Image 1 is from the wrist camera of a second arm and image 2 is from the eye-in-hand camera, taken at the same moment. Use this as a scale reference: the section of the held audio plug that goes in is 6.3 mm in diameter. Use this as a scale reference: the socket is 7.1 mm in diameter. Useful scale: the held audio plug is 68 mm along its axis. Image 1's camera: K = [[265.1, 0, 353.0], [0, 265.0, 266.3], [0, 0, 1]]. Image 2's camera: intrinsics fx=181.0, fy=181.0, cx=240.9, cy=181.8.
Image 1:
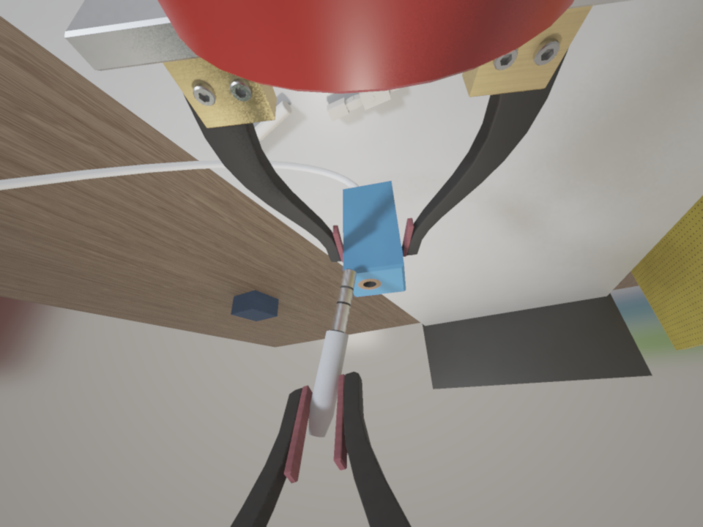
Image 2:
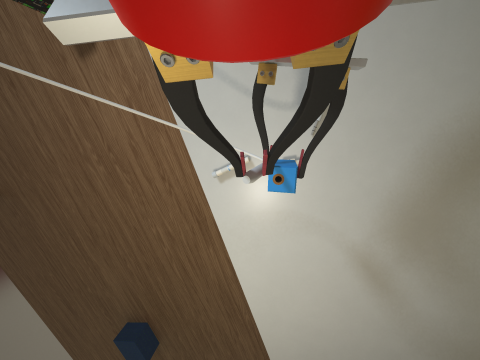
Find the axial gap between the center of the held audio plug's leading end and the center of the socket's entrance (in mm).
1.4

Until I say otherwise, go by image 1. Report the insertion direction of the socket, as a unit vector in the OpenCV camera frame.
[-0.03, -0.85, 0.53]

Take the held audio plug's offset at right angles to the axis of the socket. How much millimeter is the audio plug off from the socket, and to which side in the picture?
9.2 mm to the left

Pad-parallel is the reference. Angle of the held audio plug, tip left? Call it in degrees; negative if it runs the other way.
-25

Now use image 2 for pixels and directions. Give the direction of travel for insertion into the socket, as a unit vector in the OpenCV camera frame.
[0.23, -0.23, 0.95]

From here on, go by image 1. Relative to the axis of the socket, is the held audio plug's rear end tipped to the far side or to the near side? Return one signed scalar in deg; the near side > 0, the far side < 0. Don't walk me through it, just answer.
-7

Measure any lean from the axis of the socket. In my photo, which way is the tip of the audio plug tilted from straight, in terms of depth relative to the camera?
Toward the camera

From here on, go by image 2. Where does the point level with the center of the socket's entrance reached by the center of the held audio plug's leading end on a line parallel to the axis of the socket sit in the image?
[273, 161]

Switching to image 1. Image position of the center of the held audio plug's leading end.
[350, 270]

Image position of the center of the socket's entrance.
[369, 284]

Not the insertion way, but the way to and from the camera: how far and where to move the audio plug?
17.7 mm farther from the camera

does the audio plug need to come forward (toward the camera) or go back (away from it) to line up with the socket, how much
back, 17.7 mm

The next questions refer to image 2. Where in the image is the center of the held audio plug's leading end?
[273, 161]

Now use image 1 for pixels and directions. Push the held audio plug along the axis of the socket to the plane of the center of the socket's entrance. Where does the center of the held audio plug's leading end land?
[350, 267]

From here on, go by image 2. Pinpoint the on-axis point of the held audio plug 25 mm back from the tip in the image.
[265, 167]

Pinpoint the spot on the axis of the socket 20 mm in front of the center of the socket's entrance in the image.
[277, 183]

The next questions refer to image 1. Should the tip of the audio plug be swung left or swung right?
It should be swung left.

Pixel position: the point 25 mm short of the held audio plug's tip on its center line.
[340, 322]

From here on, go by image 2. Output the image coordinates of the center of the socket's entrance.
[278, 179]

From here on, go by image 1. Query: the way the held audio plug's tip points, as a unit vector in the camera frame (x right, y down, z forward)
[0.18, -0.90, 0.41]

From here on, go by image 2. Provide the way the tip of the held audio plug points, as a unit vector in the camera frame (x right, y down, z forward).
[0.44, -0.29, 0.85]

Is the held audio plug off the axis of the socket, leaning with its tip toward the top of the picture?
Yes
